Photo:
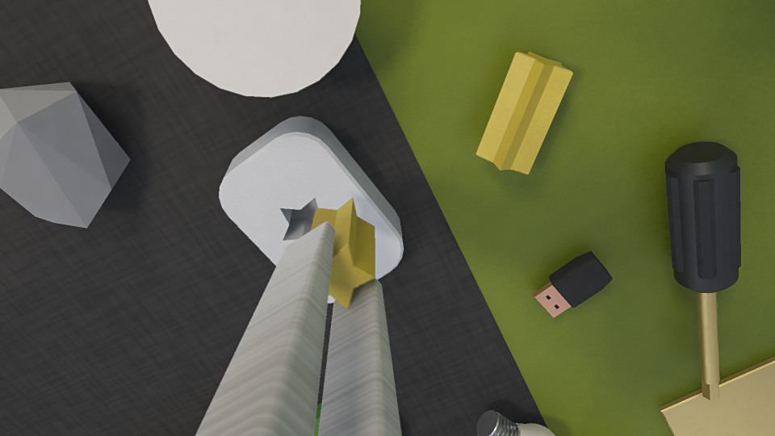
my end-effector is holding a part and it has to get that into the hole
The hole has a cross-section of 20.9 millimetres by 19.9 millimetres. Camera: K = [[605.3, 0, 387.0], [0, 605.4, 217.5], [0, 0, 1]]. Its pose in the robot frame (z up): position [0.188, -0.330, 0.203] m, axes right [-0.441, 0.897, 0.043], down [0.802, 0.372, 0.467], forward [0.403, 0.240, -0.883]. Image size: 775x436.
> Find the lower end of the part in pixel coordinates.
(342, 225)
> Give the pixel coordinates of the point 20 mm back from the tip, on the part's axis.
(339, 251)
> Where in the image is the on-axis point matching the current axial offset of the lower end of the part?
(302, 252)
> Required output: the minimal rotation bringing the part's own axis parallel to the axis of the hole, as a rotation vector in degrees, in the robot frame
[-4, 6, 0]
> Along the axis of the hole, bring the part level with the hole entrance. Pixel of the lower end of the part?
(344, 198)
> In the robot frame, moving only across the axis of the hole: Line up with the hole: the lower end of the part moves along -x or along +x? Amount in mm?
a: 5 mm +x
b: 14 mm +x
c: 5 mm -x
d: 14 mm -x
b
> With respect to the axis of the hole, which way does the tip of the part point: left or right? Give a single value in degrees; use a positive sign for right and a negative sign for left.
+2
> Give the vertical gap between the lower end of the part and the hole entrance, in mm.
19
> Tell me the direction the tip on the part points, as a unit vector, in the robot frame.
[0.10, 0.07, -0.99]
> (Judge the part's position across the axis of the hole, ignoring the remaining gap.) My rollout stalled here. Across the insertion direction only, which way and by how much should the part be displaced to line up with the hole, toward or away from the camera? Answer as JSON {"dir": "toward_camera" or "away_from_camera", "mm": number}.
{"dir": "away_from_camera", "mm": 11}
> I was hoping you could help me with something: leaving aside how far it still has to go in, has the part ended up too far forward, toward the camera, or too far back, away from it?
forward
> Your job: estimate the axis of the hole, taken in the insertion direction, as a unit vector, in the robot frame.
[0.00, 0.00, -1.00]
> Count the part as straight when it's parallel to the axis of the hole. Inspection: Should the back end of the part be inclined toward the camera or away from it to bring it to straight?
The back end should be inclined 7° away from the camera.
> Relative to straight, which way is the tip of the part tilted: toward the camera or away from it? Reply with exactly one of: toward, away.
away
